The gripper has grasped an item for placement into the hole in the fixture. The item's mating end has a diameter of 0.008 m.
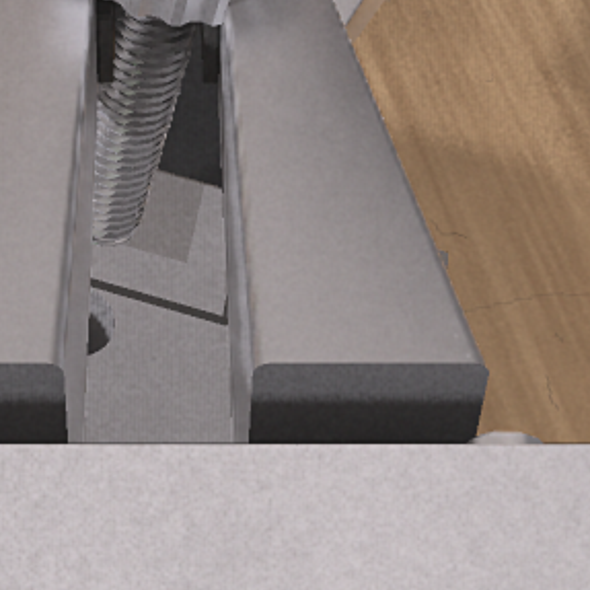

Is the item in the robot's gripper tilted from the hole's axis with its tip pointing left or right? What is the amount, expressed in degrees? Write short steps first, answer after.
Tip at [102, 214]
30 mm back along its center line: [156, 1]
If it were straight, that would be at [156, 1]
The difference has a component of 0.0 px right
At about 11.88 px/mm, that's 0.0 / 11.88 = 0.0 mm
Its back end leans asin(0.0 / 30) = 0° that way
So: 0°

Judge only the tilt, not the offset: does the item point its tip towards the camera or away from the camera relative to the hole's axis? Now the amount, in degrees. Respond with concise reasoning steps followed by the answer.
Tip at [102, 214]
30 mm back along its center line: [156, 1]
If it were straight, that would be at [156, 1]
The difference has a component of 0.0 px towards the camera
At about 8.34 px/mm, that's 0.0 / 8.34 = 0.0 mm
Its back end leans asin(0.0 / 30) = 0° that way
So: 0°
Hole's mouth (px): [75, 320]

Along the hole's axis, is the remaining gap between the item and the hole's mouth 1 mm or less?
No
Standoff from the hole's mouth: 19.0 mm
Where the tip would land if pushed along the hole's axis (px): [75, 320]
